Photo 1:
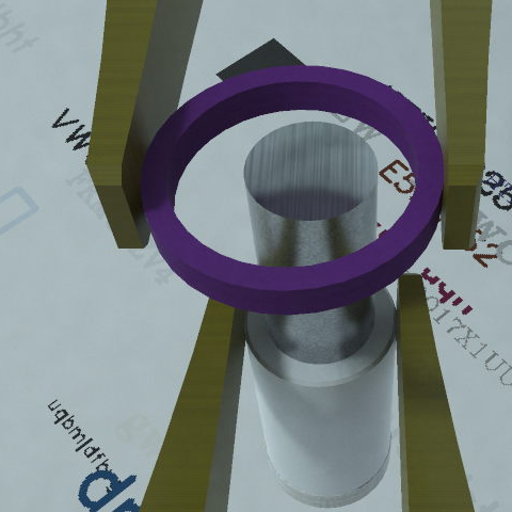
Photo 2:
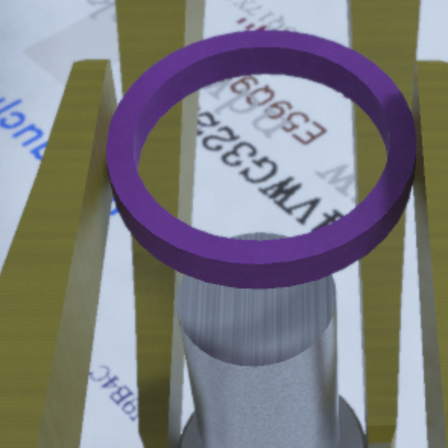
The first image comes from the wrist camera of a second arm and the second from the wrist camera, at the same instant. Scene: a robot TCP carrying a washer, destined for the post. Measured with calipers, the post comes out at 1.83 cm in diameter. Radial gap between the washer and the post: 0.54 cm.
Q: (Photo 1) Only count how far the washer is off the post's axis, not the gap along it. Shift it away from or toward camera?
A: Away

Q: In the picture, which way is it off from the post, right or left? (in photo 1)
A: left

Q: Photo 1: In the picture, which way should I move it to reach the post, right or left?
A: right

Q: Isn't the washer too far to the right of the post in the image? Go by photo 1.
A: No
